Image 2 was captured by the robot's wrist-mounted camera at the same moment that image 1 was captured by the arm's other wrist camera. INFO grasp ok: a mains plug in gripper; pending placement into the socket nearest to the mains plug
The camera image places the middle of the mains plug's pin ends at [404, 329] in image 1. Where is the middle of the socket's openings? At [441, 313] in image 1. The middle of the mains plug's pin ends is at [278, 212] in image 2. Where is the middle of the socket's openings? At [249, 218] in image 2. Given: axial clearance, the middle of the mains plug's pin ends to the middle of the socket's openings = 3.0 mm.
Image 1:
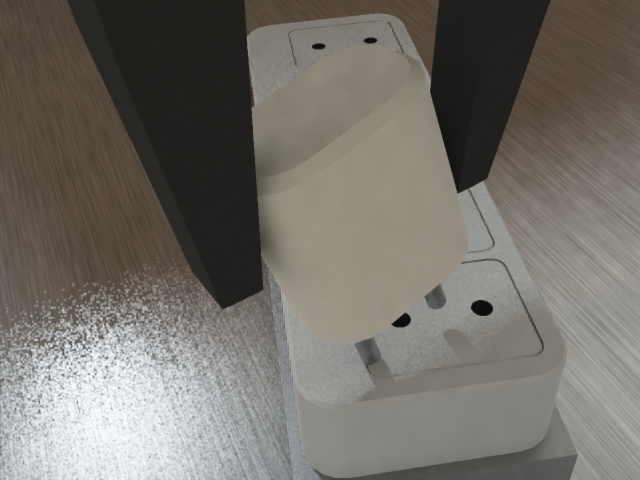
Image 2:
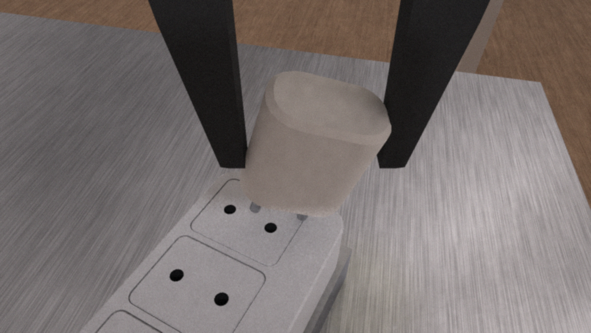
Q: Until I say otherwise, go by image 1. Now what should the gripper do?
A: Tilt the mains plug's back end 15° right and 6° away from the camera, pivoting on its tip. Twist it 27° clockwise, as seen from its back end. Shift the mains plug 0.8 cm right and 0.8 cm away from the camera. Then push it straight in.

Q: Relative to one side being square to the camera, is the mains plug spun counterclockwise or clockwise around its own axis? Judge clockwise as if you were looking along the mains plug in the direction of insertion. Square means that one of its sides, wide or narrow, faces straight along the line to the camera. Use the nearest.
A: counterclockwise
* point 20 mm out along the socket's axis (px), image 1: [446, 248]
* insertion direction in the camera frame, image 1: [0.05, 0.75, 0.66]
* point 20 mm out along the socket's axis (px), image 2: [247, 184]
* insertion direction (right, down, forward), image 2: [-0.03, 0.70, 0.71]
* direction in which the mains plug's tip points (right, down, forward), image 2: [-0.28, 0.59, 0.75]
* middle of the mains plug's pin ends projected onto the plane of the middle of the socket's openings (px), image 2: [278, 217]
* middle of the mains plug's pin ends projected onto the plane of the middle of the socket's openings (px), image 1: [404, 338]

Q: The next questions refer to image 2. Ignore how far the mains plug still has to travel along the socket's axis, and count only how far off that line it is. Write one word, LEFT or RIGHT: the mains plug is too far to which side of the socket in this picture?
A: RIGHT

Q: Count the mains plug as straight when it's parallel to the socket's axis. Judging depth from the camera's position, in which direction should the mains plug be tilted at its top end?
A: Away from the camera's position

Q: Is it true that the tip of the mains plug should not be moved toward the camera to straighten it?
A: No
